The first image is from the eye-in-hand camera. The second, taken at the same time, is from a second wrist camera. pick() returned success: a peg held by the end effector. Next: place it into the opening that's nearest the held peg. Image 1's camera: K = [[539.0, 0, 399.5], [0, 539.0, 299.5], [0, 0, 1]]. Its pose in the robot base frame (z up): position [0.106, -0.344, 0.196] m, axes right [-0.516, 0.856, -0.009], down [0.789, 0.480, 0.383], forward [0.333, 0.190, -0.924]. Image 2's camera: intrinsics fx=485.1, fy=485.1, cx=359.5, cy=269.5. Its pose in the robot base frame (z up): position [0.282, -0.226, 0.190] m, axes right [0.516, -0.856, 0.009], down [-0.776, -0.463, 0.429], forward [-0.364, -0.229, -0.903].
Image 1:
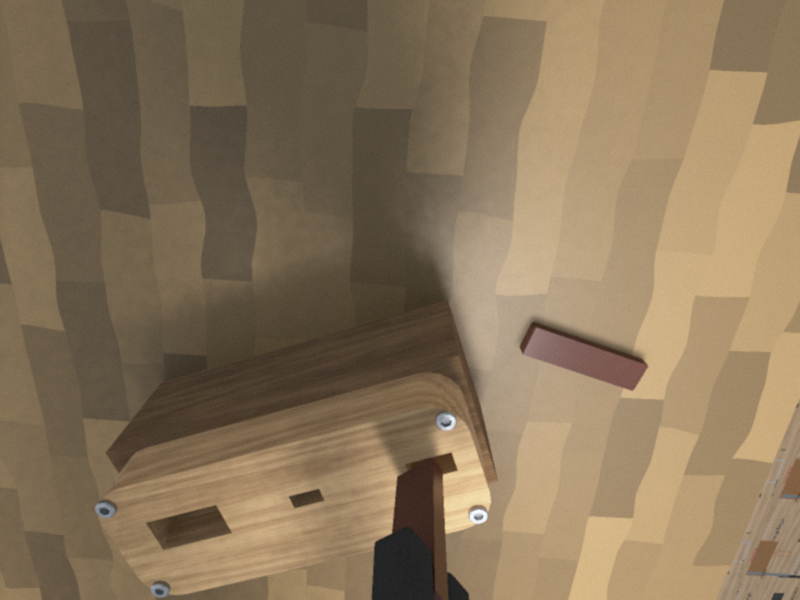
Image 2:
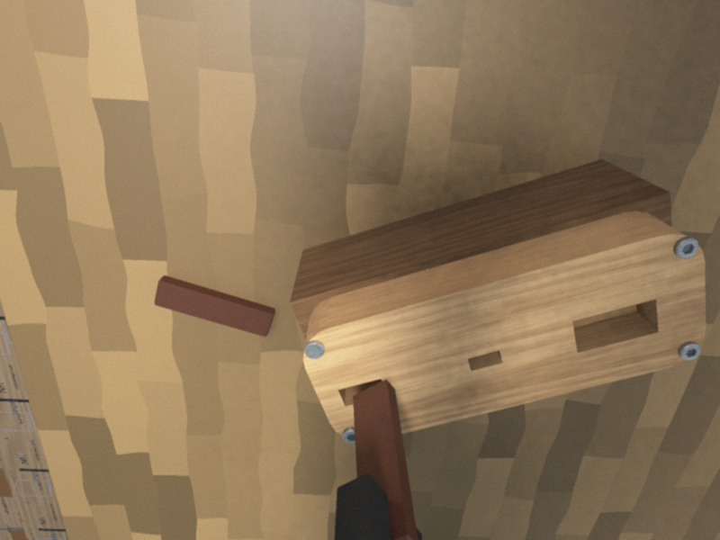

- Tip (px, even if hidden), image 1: (419, 471)
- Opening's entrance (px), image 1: (431, 467)
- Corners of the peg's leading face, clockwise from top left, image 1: (401, 475), (432, 459), (438, 468), (407, 484)
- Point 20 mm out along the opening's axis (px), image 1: (434, 517)
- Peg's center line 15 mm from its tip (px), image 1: (419, 503)
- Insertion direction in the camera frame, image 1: [0.01, -0.38, 0.92]
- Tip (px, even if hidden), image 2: (373, 390)
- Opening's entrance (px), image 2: (362, 392)
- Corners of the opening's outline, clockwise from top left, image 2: (338, 389), (381, 378), (387, 395), (345, 406)
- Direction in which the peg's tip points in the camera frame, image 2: [-0.05, -0.53, 0.85]
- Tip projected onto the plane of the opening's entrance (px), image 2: (373, 389)
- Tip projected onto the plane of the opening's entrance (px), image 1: (419, 470)

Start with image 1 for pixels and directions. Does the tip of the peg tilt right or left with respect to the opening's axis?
Right

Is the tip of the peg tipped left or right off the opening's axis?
Right

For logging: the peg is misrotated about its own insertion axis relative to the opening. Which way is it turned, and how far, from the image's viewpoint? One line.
counterclockwise 16 degrees

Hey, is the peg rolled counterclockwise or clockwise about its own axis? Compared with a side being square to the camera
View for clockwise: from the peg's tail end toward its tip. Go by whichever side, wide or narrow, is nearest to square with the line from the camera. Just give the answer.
Counterclockwise

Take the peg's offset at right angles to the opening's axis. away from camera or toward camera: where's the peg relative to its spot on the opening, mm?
away from camera, 1.0 mm

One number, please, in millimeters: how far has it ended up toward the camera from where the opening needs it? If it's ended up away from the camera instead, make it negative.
-1.0 mm

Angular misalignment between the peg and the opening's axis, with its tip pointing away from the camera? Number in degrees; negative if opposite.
6

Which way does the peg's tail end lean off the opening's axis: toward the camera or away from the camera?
Toward

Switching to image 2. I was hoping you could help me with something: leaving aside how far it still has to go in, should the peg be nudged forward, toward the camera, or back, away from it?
back

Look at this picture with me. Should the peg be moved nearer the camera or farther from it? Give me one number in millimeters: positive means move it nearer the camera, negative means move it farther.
-1.1 mm
